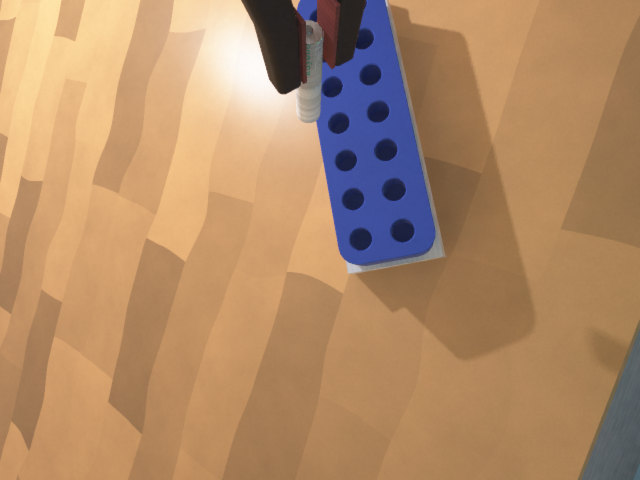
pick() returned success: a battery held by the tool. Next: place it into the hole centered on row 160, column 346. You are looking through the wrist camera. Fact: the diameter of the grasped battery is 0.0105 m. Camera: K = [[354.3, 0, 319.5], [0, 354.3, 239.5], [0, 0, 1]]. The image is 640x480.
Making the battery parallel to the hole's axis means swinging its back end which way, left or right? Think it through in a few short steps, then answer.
Tip at (308, 113)
30 mm back along its center line: (307, 63)
If it were straight, that would be at (283, 77)
The difference has a component of 23.5 px right
At about 2.61 px/mm, that's 23.5 / 2.61 = 9.0 mm
Its back end leans asin(9.0 / 30) = 17° that way, so its tip points left
Answer: left

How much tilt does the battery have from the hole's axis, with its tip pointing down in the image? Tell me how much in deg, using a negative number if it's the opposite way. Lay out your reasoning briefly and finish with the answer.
Tip at (308, 113)
30 mm back along its center line: (307, 63)
If it were straight, that would be at (283, 77)
The difference has a component of 12.5 px up in the image
At about 2.59 px/mm, that's 12.5 / 2.59 = 4.8 mm
Its back end leans asin(4.8 / 30) = 9° that way, so its tip points down in the image
Answer: 9

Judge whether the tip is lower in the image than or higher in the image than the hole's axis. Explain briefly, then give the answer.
Tip at (308, 113), hole at (346, 160)
Gap along the axis ≈ 46.1 mm
Pushed straight in, it lands at (333, 148)
Its miss has a component of 13.0 px up in the image
Scale that way ≈ 1.71 px/mm
Offset = 13.0 / 1.71 = 7.6 mm
Answer: higher

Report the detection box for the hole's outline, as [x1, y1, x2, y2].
[335, 150, 356, 171]

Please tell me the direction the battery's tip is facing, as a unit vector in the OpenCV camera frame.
[-0.02, 0.26, 0.97]
